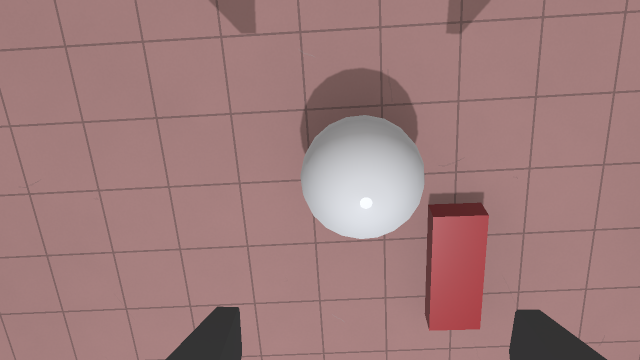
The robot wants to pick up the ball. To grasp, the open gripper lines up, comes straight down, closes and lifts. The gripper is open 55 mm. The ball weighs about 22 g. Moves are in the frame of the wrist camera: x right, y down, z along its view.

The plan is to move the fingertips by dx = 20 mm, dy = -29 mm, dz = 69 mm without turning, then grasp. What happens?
A finger hits the ball on the way in.

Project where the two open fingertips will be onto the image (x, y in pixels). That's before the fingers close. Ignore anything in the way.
(331, 184) and (499, 185)
